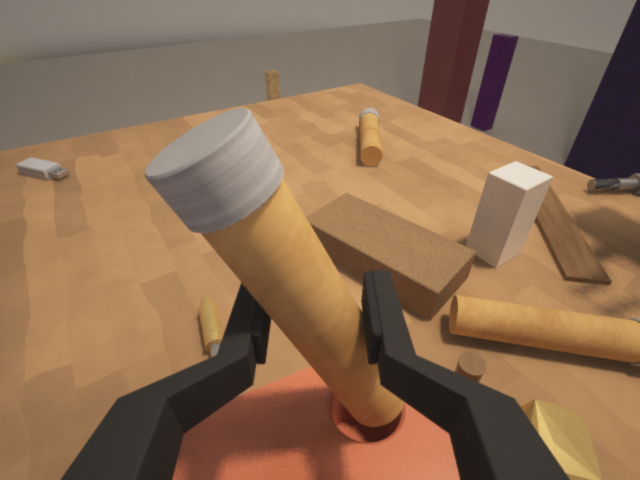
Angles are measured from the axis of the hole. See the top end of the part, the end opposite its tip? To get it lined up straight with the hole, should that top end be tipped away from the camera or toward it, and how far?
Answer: Away from the camera, 7 degrees.
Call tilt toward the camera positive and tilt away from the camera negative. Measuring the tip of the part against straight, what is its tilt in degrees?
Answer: -7°
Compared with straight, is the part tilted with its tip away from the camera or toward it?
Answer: It's tilted with its tip away from the camera.
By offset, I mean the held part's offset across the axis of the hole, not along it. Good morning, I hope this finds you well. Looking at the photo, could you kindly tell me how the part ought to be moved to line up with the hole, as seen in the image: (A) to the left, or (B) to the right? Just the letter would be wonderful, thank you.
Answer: A
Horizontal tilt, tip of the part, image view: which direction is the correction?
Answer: Left
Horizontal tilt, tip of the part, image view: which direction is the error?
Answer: Right
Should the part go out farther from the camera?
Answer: Yes
